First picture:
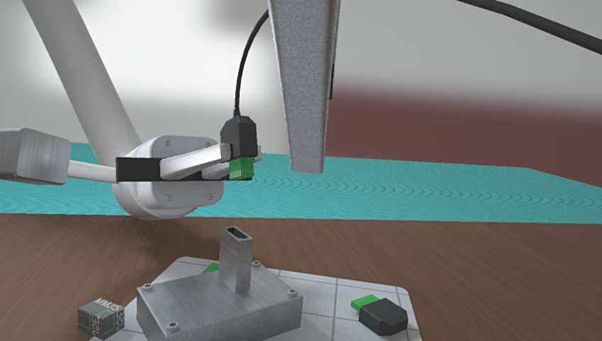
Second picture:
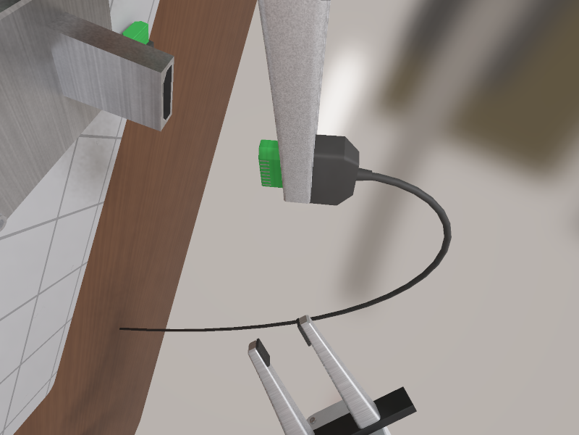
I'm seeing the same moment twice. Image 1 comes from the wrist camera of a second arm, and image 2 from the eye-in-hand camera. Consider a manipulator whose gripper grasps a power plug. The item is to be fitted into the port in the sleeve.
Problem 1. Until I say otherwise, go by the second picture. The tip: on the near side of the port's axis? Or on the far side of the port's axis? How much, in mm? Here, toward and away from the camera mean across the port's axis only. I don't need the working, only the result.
3.6 mm to the far side
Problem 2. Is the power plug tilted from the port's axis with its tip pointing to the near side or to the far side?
Far side
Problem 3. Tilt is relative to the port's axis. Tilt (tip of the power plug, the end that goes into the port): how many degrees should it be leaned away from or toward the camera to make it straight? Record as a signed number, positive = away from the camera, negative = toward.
-12°
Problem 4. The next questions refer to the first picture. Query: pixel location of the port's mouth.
(236, 233)
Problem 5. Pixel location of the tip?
(240, 178)
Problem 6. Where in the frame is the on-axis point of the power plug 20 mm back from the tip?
(238, 146)
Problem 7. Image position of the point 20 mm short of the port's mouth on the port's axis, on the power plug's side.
(238, 204)
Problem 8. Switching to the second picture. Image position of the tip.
(261, 166)
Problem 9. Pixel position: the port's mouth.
(167, 95)
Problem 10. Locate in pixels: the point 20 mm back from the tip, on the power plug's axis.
(310, 170)
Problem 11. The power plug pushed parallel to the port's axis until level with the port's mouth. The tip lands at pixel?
(160, 129)
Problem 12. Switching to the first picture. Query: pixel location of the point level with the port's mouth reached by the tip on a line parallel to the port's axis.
(236, 240)
